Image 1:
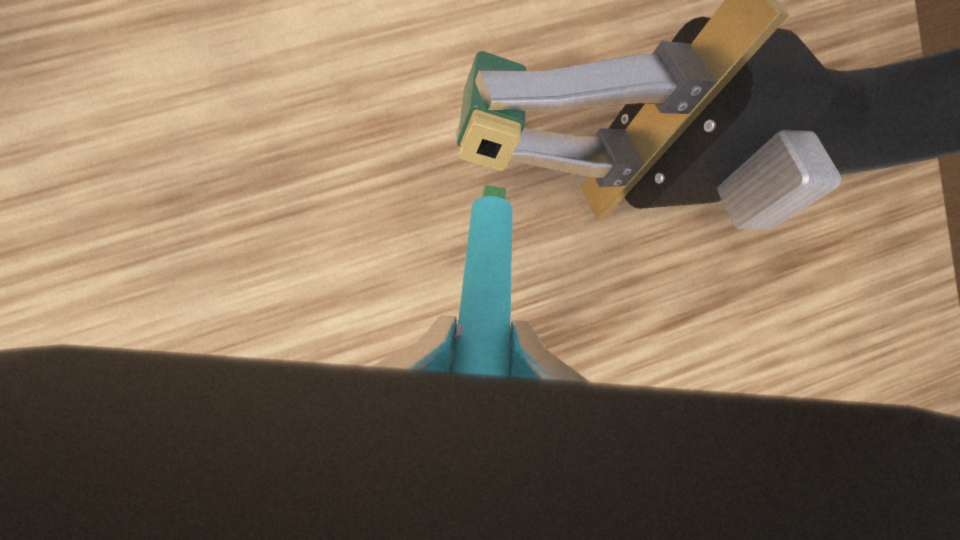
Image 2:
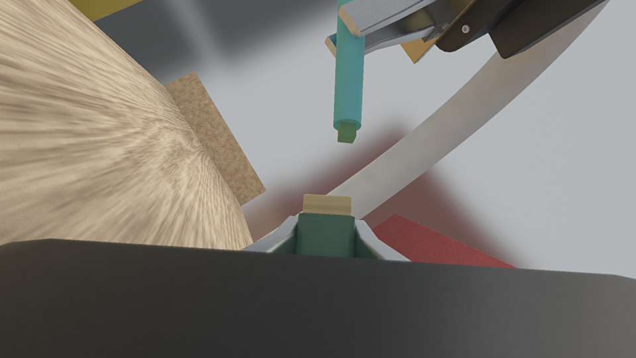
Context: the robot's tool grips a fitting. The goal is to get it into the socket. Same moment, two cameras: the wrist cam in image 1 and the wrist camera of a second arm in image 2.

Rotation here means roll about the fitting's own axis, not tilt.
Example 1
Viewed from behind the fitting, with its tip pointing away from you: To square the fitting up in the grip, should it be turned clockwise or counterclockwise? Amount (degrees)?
counterclockwise, 10°
